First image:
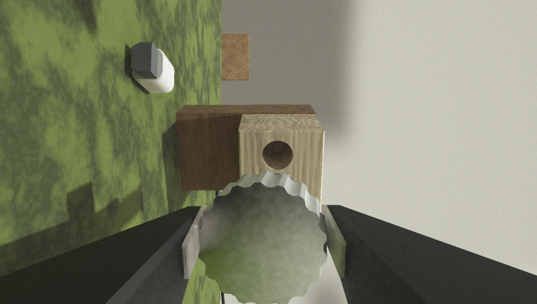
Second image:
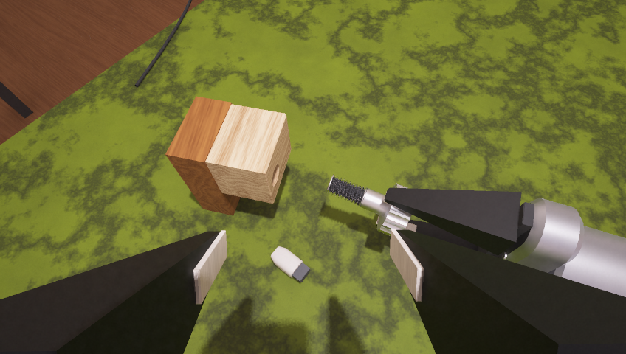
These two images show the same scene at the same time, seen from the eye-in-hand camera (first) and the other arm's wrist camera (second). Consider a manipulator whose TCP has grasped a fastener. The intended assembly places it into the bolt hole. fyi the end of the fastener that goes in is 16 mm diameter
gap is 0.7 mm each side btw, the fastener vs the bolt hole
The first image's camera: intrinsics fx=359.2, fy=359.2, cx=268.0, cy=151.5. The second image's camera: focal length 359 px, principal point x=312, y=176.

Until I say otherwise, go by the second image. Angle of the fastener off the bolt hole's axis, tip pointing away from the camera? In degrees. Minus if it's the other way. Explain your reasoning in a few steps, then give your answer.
If it were straight, the fastener would be seen about 85° from end-on
It's seen about 89° from end-on
Its tail end leans 89 - 85 = 4° away from the camera, so its tip points towards the camera
So: -4
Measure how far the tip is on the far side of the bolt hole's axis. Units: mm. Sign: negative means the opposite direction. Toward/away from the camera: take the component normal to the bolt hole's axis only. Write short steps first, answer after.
The second image: tip at x=329, y=183, bolt hole at x=275, y=175
The first image: tip at x=281, y=188, bolt hole at x=277, y=155
Let g be the gap along the axis, d the offset away from the second image's camera, and s the offset downward in the second image
s ≈ -1.9 mm
In the second image it looks 40.8 mm out along the axis: 0.97 g + 0.24 d = 40.8
In the first image it looks -0.2 mm across the axis (right is positive): -0.93 d - 0.36 s = -0.2
Solving: g = 41.8 mm, d = 1.0 mm
So: 1.0
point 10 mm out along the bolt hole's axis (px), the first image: x=278, y=161
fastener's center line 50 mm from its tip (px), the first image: x=265, y=231
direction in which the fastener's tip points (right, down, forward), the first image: [0.13, -0.17, 0.98]
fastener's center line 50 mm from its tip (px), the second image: x=391, y=208
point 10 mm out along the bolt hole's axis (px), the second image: x=288, y=177
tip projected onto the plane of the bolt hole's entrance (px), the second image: x=276, y=172
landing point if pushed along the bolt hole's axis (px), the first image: x=277, y=159
